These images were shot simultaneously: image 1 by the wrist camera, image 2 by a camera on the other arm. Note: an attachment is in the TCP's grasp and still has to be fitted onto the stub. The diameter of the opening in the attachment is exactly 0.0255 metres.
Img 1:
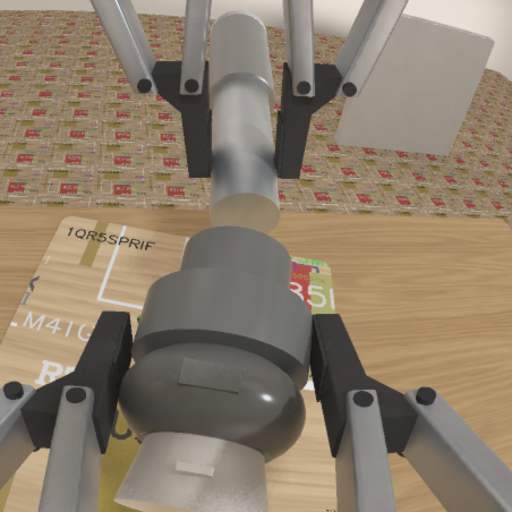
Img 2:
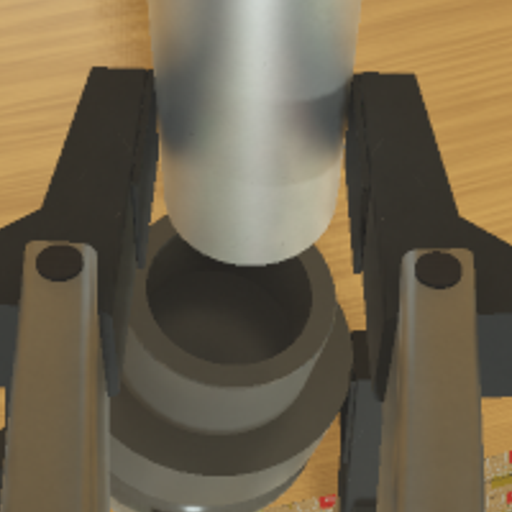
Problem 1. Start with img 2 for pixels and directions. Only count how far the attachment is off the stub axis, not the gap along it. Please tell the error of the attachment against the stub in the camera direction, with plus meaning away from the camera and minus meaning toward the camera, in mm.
-4.4 mm
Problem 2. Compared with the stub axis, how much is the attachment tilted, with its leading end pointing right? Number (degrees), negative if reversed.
8
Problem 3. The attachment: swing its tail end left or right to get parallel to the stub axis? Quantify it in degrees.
right, 8°
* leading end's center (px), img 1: [237, 260]
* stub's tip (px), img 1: [244, 217]
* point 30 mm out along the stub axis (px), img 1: [246, 292]
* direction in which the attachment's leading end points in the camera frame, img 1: [0.17, -0.76, 0.63]
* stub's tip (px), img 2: [250, 191]
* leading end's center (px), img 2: [229, 290]
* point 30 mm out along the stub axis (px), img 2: [248, 292]
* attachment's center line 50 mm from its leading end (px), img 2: [191, 409]
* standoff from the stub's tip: 21.2 mm
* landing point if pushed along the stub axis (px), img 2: [229, 218]
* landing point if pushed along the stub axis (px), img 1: [237, 208]
